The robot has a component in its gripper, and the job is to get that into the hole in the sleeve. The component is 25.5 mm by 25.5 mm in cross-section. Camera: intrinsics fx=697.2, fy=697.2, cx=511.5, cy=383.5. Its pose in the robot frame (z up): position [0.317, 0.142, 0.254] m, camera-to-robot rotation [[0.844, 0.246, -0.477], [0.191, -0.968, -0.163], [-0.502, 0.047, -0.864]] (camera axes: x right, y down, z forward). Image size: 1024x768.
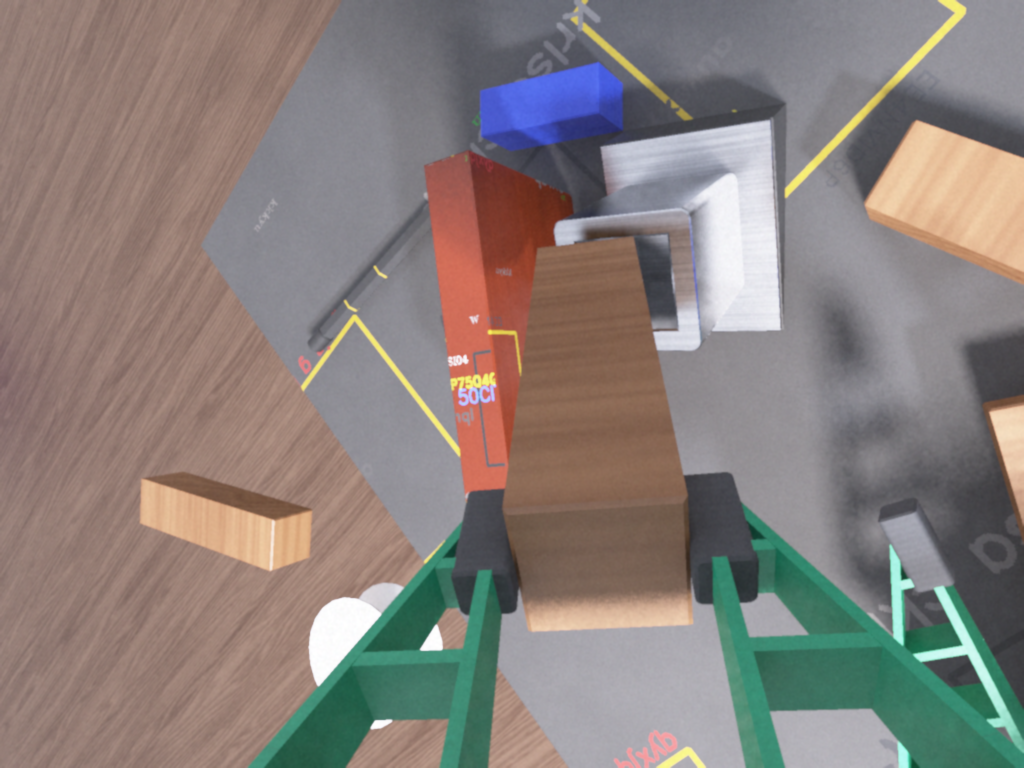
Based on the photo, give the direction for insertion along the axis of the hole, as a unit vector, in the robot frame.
[-0.08, 0.35, -0.93]

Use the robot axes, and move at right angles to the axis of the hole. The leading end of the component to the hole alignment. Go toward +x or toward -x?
+x

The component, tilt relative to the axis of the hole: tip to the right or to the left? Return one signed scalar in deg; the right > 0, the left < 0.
-23

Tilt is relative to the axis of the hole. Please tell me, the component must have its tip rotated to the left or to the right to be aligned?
To the right.

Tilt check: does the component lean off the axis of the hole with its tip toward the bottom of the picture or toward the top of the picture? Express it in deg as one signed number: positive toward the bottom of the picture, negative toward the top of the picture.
-4

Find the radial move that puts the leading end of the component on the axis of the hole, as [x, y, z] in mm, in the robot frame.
[7.9, -0.8, -1.0]

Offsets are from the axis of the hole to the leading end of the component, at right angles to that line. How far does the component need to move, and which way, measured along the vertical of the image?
1 mm toward the bottom

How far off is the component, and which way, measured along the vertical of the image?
1 mm toward the top

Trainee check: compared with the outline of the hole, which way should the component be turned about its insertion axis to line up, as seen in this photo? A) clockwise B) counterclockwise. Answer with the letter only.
B

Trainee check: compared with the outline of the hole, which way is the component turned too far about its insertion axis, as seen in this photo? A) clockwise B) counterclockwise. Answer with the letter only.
A
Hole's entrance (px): (625, 285)
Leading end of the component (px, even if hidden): (589, 285)
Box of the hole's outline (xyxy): [576, 235, 676, 330]
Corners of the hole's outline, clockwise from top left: (576, 243), (666, 235), (676, 329), (589, 330)
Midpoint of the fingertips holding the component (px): (598, 501)
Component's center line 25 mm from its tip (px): (591, 325)
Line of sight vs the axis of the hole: 26 degrees
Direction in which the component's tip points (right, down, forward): [0.08, -0.51, 0.85]
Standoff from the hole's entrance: 7 mm
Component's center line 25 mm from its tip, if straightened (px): (551, 314)
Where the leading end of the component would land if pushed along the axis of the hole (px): (599, 277)
